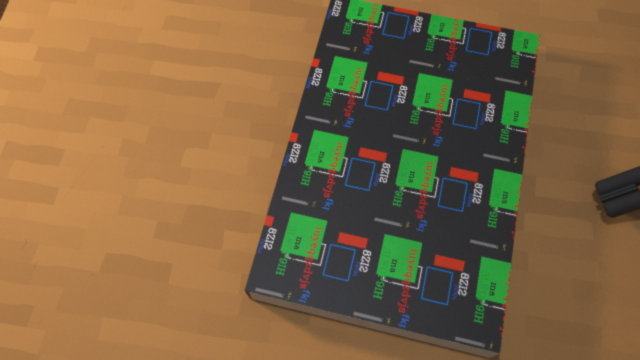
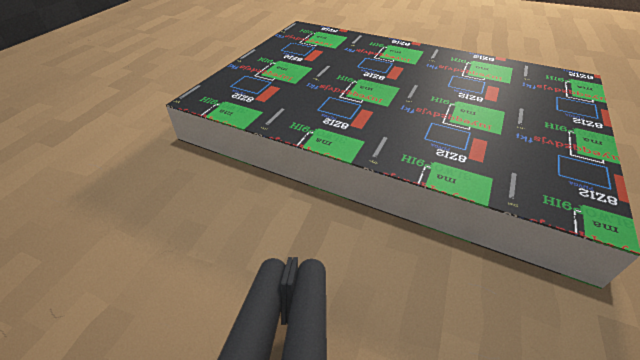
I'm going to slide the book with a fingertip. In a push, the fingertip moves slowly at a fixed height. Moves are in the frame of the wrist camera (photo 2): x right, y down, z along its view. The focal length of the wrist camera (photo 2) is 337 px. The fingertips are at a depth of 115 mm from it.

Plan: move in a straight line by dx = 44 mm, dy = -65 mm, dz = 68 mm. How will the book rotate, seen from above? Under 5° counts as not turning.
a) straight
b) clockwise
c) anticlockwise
a

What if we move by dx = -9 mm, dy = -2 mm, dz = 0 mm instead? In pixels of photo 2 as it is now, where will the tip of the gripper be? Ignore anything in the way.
(267, 268)

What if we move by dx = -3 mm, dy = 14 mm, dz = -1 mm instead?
(282, 317)
